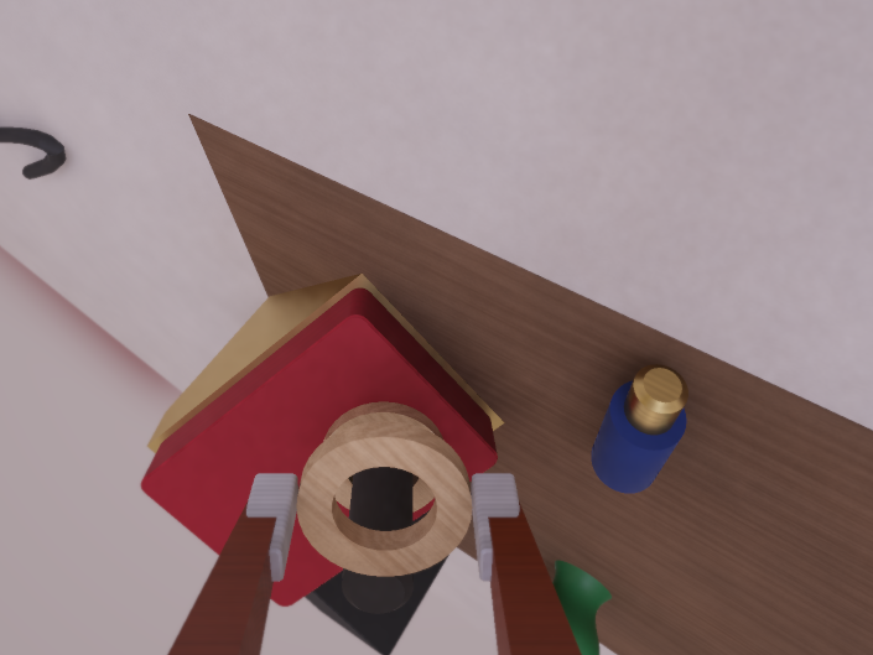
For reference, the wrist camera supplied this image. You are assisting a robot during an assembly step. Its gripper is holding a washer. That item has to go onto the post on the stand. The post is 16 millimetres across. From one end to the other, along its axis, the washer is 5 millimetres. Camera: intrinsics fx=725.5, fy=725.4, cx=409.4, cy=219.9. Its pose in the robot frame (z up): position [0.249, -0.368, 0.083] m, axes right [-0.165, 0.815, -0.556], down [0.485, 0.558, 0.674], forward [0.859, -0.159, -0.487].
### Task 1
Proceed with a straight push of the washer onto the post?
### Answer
Not yet. Move the washer 27.7 mm away from the viewer. Then slide it straight on.
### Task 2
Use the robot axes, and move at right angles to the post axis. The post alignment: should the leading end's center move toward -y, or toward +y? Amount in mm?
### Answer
11.5 mm +y
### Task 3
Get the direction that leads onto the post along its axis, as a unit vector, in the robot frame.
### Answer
[0.65, -0.33, -0.68]
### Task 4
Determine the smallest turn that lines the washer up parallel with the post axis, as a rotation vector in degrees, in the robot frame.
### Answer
[0, -1, 1]
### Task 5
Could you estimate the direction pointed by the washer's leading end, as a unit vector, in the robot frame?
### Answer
[0.63, -0.35, -0.69]
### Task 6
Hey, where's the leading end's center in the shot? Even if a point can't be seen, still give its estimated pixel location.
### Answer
(385, 491)
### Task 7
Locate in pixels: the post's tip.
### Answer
(377, 592)
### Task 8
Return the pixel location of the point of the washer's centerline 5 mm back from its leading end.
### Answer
(384, 508)
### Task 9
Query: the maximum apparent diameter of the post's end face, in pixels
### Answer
55
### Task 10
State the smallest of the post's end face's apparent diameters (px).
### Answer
42
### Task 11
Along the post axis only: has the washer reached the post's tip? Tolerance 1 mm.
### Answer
yes
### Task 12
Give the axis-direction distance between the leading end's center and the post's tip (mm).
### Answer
0.6
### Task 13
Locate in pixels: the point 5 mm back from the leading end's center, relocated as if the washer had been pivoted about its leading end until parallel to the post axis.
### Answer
(384, 508)
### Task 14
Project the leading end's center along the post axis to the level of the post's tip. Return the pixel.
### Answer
(385, 489)
